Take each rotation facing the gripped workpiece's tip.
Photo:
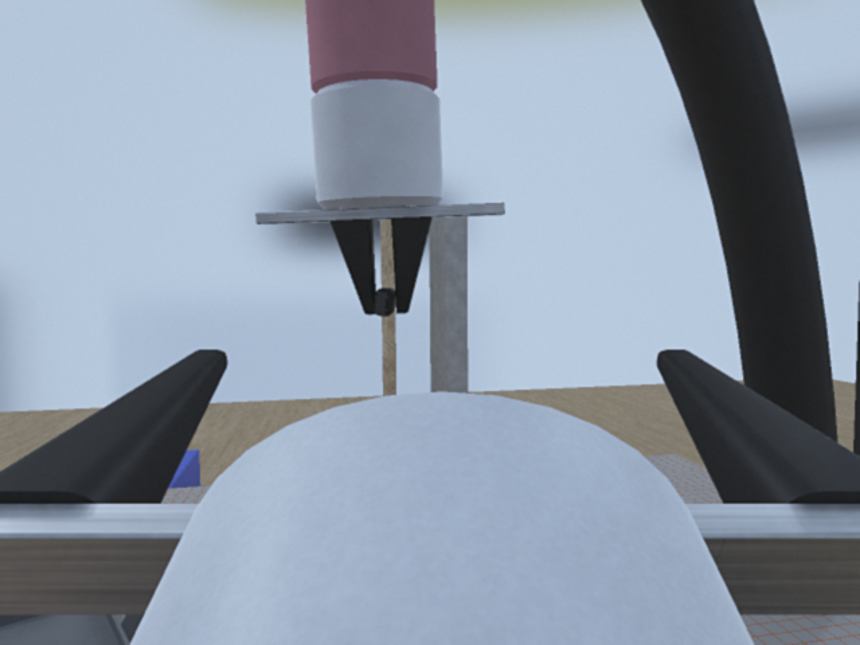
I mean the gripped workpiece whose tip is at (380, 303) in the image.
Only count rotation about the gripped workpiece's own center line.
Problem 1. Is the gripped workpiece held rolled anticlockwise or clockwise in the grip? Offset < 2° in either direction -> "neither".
Clockwise

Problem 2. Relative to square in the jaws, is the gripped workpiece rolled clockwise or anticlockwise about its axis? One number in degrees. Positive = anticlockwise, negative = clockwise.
-8
